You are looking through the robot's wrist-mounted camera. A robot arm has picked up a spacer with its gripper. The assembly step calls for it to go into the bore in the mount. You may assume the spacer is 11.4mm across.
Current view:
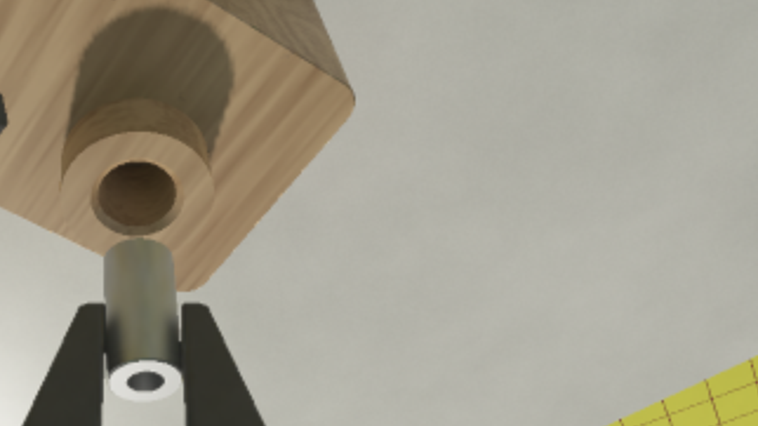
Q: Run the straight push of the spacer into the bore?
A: No. Swing the spacer's tail end 12.2 deg towards the camera, pivoting on its tip. Then push it straight in.
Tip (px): (138, 261)
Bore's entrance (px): (137, 198)
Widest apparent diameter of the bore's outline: 79 px
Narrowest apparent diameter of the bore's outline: 65 px
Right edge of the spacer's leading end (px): (173, 259)
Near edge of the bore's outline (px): (135, 165)
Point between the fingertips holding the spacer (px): (143, 319)
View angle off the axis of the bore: 34.3 deg
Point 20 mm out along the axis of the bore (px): (142, 269)
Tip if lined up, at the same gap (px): (141, 258)
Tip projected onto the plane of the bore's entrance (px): (134, 201)
